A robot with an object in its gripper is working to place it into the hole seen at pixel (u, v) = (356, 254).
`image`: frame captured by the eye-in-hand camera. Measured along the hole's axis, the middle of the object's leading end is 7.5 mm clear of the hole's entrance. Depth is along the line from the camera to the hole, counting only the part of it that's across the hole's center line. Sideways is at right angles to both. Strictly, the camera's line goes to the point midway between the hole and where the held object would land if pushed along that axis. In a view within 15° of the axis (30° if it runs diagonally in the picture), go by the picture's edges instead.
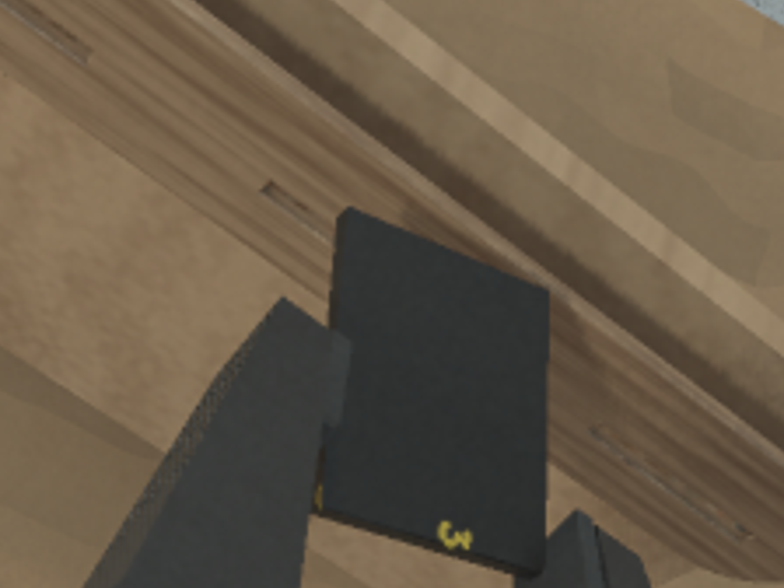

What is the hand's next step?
Tilt the object's rear end 18.6° left and 4.3° to the near side, pivoting on its leading end. Shift the object 8 mm left and 15 mm to the far side. Then slide it straight in.
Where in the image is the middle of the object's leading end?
(446, 253)
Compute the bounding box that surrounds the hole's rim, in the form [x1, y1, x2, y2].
[260, 182, 449, 323]
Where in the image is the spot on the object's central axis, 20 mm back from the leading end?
(437, 429)
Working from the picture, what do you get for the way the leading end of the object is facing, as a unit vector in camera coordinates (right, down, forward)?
[0.03, -0.89, 0.46]
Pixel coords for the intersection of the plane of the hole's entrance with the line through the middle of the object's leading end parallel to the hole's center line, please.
(470, 204)
